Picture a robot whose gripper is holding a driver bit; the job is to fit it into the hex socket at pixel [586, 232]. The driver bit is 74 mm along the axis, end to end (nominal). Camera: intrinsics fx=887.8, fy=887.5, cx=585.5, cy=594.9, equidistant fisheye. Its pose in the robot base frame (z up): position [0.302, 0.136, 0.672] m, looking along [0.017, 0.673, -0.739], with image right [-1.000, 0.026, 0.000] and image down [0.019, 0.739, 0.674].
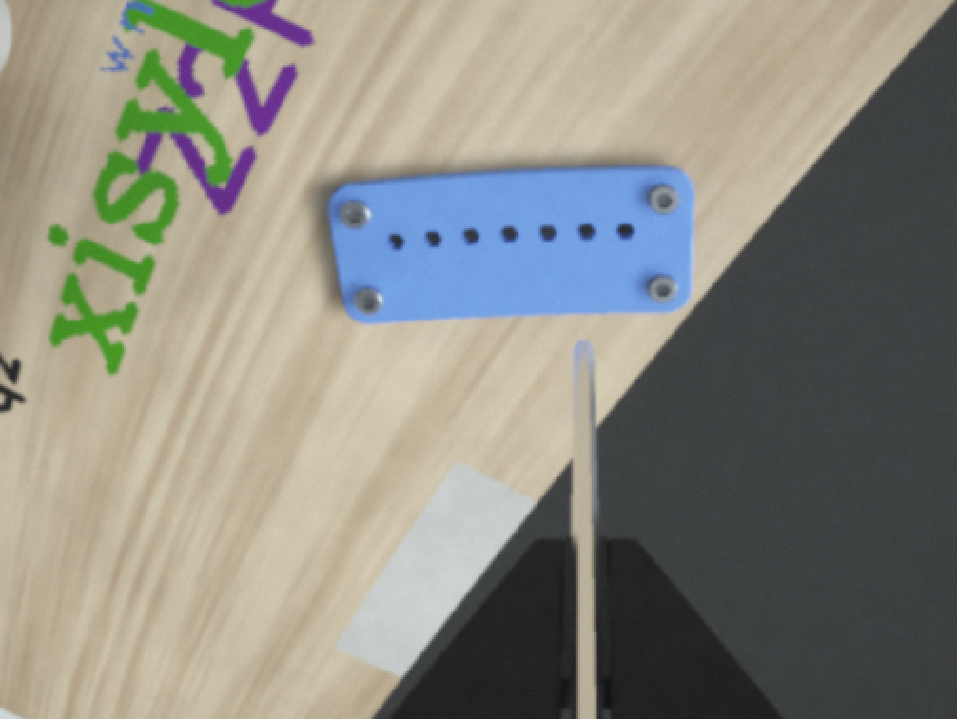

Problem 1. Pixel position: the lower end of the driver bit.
(583, 347)
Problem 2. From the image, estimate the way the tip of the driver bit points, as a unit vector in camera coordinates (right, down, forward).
[-0.01, -0.71, 0.71]
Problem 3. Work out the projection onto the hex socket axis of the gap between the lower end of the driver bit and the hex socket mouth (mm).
30.3 mm
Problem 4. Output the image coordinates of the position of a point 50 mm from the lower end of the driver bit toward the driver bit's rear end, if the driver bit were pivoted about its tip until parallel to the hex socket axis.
(582, 553)
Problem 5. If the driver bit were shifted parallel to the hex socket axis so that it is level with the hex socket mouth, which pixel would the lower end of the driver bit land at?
(584, 276)
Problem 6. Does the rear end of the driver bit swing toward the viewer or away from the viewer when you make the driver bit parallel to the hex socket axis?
toward
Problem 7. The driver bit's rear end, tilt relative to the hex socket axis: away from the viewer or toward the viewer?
away
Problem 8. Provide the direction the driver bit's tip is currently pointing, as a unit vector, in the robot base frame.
[0.01, -0.05, -1.00]
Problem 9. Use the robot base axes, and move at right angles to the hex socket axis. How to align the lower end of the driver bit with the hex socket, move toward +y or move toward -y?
-y
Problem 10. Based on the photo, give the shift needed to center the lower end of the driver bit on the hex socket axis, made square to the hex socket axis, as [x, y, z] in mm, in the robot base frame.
[-0.7, -8.7, 0.0]
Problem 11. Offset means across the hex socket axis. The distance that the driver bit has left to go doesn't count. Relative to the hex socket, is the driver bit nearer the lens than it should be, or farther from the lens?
Farther
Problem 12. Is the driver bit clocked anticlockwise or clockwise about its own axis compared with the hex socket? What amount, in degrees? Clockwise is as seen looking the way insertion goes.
Unclear from this view: somewhere between 18° clockwise and 10° anticlockwise. I'd look again from closer, or from another side.
